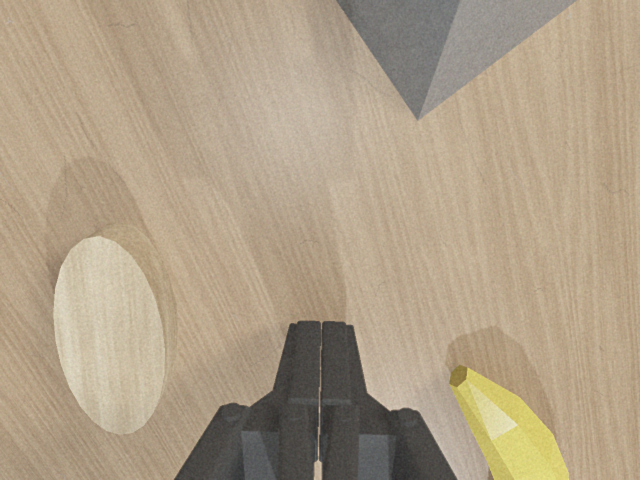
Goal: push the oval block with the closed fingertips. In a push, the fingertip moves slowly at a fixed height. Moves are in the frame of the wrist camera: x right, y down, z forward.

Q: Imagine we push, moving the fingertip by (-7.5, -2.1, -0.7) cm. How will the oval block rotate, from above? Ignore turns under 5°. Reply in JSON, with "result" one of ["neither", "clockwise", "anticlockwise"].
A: {"result": "anticlockwise"}

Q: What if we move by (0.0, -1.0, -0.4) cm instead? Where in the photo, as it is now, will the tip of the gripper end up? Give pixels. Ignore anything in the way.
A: (321, 321)
